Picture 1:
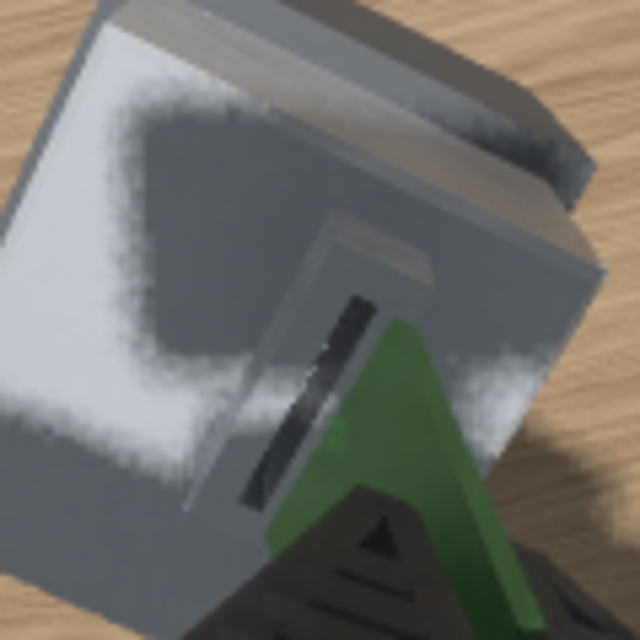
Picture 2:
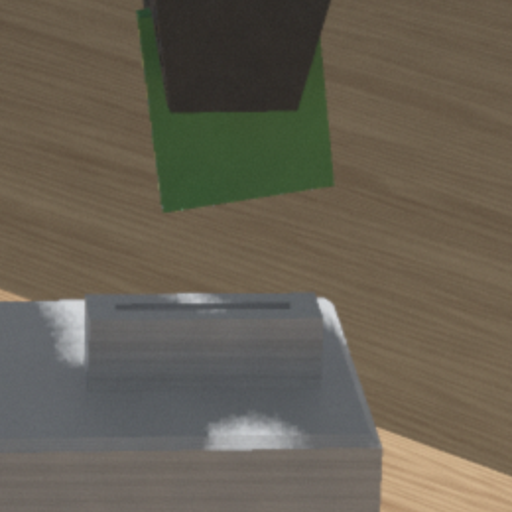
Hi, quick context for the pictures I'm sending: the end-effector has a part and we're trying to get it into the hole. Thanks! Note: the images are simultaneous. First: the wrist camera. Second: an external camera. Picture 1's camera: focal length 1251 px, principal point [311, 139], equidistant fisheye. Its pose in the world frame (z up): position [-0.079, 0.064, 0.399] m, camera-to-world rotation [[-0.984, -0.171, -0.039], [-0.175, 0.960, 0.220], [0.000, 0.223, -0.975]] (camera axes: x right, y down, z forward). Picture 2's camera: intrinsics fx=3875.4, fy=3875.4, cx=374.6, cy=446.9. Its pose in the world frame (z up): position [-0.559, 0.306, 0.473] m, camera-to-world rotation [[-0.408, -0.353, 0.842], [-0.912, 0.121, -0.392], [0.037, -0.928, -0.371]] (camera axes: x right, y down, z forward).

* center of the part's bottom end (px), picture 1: [335, 433]
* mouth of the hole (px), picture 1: [305, 408]
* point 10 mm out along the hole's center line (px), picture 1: [305, 456]
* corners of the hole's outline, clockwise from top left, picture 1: [352, 294], [379, 306], [262, 512], [237, 501]
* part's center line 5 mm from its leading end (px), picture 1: [348, 473]
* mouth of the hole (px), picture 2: [203, 306]
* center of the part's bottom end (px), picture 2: [247, 196]
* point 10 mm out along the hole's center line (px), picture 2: [205, 238]
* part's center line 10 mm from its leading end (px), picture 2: [241, 136]
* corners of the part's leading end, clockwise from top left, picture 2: [161, 205], [332, 178], [334, 186], [163, 214]
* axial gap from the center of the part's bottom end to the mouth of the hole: 16.0 mm
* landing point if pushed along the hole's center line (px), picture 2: [245, 305]
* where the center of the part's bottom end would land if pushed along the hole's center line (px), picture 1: [332, 357]
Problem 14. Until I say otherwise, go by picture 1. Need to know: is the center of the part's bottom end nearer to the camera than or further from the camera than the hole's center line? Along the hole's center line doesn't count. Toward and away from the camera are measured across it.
nearer
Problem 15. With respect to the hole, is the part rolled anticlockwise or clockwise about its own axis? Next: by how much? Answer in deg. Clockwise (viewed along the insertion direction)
2° anticlockwise
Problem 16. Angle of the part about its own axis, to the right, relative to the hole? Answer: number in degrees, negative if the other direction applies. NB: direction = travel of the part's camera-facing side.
-2
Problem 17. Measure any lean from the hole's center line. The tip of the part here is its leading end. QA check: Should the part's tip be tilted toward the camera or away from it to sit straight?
The tip should be tilted 15° away from the camera.
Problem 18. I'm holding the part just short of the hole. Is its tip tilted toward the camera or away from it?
Toward the camera.
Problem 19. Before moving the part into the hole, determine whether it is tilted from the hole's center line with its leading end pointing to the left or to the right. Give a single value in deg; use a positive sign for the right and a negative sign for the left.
-10
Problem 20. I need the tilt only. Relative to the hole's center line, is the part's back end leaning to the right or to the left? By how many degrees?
10° right
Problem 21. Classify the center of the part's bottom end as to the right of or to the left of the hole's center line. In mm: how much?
2.6 mm right
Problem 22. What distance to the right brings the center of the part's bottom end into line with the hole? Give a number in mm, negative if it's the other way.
-2.6
